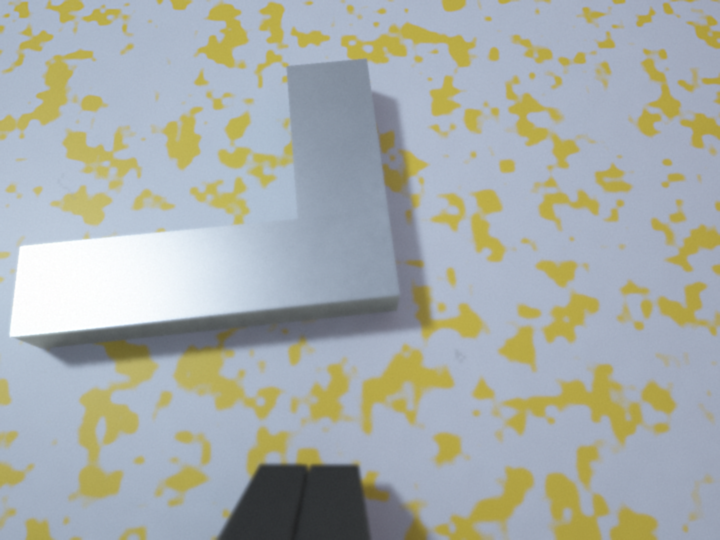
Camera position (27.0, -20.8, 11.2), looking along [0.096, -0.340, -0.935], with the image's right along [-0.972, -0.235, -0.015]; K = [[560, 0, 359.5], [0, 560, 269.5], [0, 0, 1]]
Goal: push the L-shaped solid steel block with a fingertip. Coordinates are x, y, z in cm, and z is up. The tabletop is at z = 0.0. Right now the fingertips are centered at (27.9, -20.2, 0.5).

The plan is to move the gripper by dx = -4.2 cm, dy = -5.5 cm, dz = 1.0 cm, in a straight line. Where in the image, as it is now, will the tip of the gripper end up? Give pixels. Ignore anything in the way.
(597, 252)

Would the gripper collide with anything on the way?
No.

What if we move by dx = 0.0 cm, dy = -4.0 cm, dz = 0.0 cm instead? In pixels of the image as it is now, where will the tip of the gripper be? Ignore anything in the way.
(362, 293)
